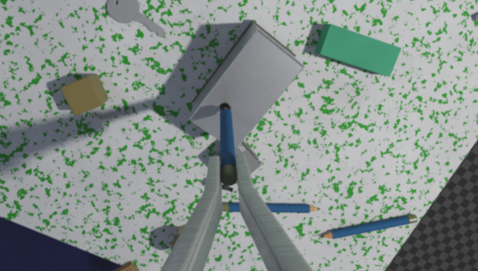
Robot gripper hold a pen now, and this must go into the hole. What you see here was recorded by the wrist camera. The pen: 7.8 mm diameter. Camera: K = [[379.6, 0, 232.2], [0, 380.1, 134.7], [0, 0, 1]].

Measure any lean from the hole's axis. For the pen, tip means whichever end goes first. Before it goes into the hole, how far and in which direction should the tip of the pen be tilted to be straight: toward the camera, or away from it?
5° away from the camera
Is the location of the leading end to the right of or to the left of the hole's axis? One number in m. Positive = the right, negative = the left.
+0.0007
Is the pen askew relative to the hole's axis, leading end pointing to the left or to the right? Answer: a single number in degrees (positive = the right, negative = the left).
-1
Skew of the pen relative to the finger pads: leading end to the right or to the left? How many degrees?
0°
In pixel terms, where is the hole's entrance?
[224, 108]
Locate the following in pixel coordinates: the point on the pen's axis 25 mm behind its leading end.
[226, 123]
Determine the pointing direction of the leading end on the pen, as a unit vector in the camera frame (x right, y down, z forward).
[-0.04, -0.44, 0.90]
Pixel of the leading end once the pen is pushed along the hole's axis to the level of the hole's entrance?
[225, 107]
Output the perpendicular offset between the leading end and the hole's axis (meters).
0.0014 m
